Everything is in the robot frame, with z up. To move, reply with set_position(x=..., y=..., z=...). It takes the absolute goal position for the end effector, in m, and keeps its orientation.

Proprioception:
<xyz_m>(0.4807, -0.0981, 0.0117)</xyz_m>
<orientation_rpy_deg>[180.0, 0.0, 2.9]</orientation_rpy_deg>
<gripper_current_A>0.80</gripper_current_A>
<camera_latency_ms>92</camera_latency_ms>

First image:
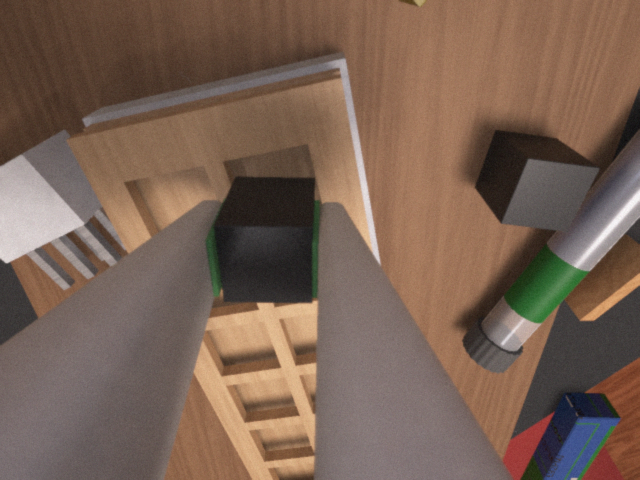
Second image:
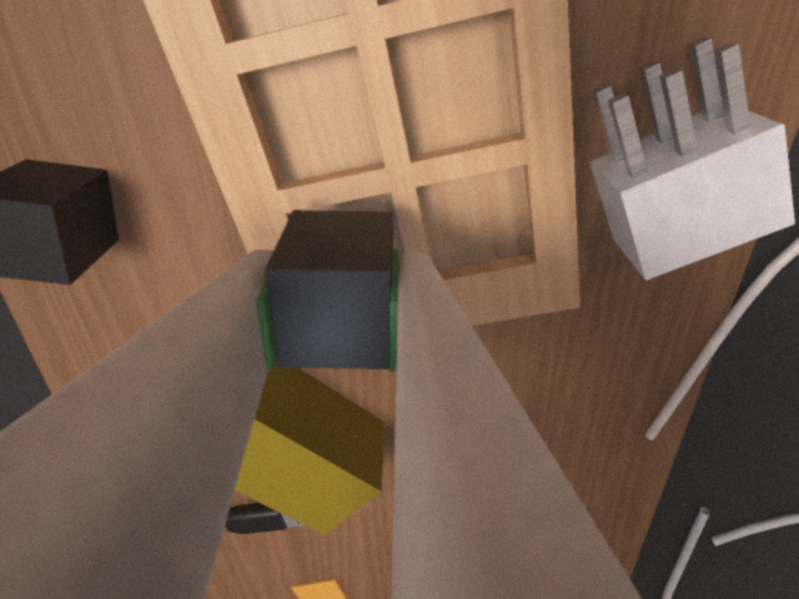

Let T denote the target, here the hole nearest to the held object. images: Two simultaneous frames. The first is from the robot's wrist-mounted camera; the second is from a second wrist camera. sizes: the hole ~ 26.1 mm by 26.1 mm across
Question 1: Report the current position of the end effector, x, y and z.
(0.4807, -0.0981, 0.0117)
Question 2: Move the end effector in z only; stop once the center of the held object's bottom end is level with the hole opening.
set_position(x=0.4807, y=-0.0981, z=0.0040)
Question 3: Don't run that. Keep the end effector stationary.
set_position(x=0.4807, y=-0.0981, z=0.0117)
